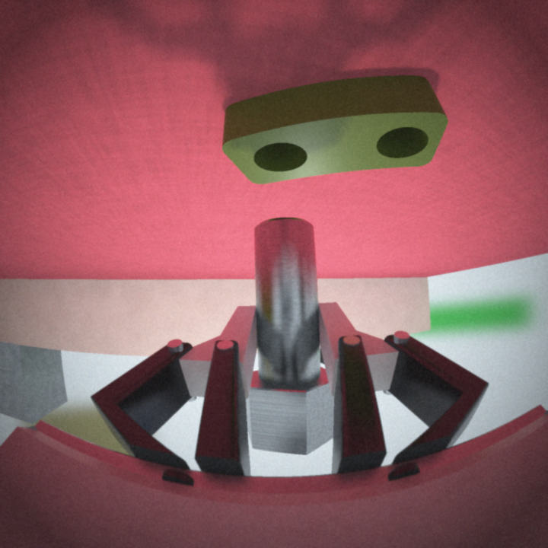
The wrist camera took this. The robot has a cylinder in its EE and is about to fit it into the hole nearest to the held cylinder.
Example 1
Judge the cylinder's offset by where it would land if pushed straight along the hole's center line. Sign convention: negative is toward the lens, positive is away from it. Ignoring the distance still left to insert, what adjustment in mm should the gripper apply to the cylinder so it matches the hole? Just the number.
1.3
